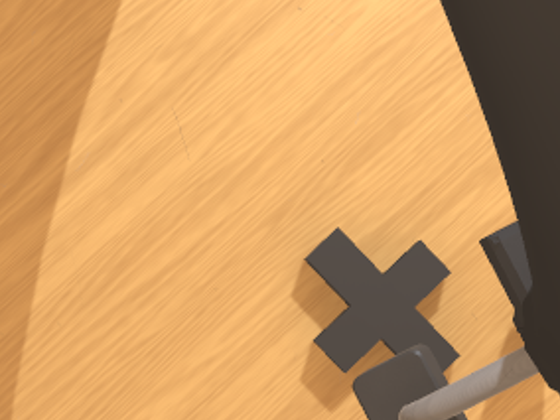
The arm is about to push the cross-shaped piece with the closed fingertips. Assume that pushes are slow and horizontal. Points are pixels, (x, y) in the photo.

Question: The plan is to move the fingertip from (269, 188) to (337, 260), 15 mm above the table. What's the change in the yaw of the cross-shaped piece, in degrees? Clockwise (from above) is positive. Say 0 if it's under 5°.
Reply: 0
